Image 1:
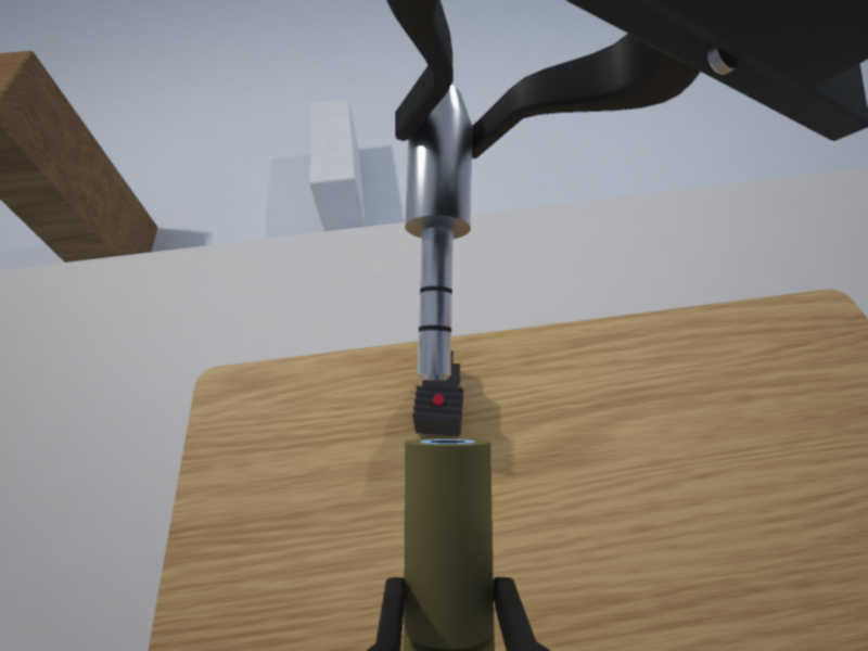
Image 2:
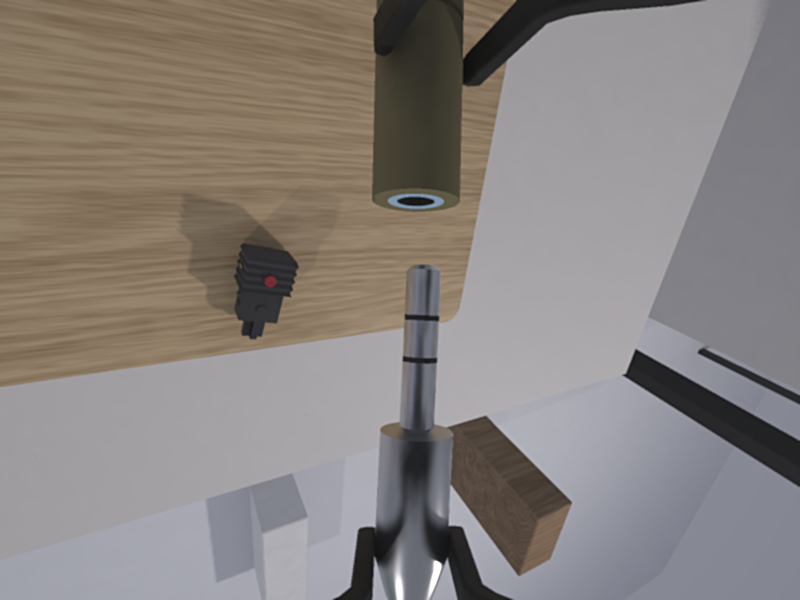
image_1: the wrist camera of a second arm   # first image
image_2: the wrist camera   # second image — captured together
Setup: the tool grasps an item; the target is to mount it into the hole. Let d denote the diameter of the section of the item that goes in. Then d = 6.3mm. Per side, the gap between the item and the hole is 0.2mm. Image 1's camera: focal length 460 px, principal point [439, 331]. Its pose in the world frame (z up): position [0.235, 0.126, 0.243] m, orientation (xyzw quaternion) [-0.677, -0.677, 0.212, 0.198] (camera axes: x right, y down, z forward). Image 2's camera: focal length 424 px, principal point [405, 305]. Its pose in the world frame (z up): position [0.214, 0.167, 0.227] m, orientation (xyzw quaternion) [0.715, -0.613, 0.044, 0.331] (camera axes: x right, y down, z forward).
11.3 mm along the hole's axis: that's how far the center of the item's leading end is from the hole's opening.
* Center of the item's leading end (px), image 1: [433, 380]
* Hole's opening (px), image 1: [447, 441]
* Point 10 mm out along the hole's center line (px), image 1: [447, 386]
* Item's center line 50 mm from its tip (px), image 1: [440, 136]
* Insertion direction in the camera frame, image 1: [0.00, 0.99, -0.15]
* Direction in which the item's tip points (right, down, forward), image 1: [-0.03, 0.99, -0.16]
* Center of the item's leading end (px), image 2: [424, 265]
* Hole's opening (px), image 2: [415, 201]
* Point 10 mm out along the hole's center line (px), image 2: [414, 257]
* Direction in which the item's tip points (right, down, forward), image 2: [0.05, -1.00, 0.03]
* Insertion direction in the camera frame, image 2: [0.02, -1.00, 0.02]
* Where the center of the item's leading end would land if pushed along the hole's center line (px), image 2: [425, 204]
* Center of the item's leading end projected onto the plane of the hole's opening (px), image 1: [433, 441]
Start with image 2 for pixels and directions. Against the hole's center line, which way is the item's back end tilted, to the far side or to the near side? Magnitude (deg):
Near side, 1°
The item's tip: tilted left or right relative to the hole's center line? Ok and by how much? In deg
Right, 1°
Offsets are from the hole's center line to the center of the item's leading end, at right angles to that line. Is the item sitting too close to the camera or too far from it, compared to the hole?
Too far
